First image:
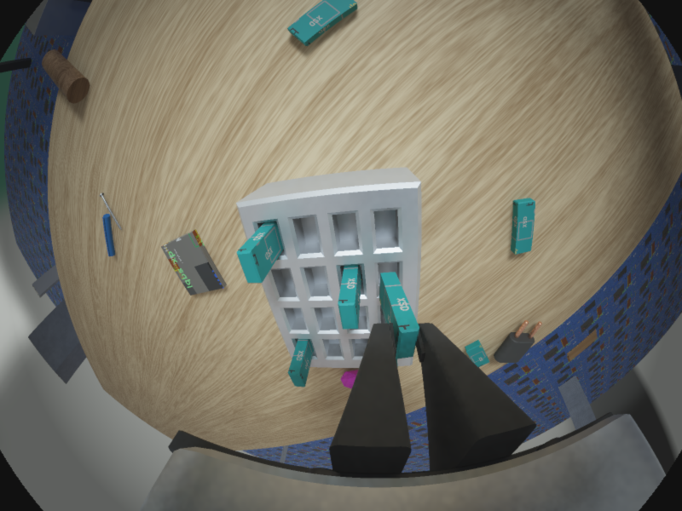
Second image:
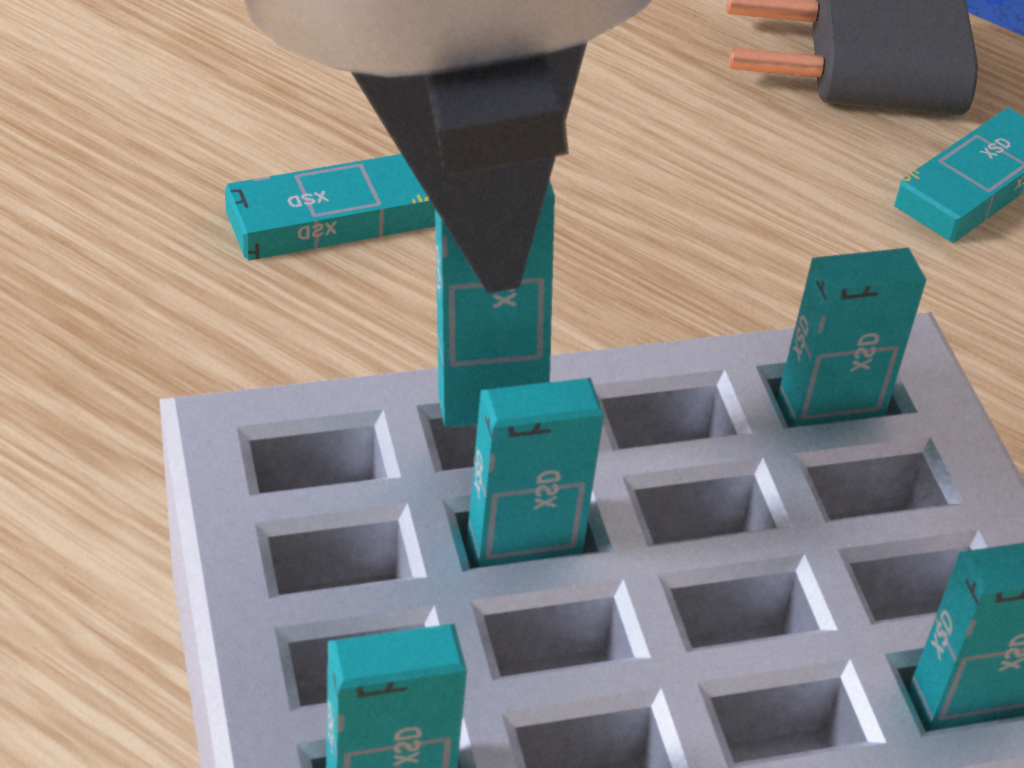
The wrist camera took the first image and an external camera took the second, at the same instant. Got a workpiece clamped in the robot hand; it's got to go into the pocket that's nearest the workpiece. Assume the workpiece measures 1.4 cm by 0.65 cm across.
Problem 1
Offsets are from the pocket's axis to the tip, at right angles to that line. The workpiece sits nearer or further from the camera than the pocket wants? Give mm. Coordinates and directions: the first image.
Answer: Nearer, 1.4 mm.
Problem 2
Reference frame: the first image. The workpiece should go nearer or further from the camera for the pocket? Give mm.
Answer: Further, 1.4 mm.
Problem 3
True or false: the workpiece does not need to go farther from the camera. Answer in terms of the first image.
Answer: False
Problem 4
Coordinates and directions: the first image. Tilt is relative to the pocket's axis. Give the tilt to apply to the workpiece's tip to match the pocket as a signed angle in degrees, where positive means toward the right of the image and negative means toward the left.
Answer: +8°
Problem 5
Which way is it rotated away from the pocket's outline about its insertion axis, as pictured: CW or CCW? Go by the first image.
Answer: CW
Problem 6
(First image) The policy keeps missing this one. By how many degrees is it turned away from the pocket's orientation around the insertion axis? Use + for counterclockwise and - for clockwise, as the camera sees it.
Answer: -5°
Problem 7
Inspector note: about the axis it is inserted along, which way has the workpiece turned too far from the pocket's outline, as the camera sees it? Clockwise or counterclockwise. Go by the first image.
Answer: clockwise
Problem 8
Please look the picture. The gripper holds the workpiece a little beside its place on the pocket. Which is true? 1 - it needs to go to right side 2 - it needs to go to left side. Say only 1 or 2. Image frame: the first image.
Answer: 1
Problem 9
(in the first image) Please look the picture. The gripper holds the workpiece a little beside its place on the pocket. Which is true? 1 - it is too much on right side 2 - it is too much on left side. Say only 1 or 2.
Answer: 2
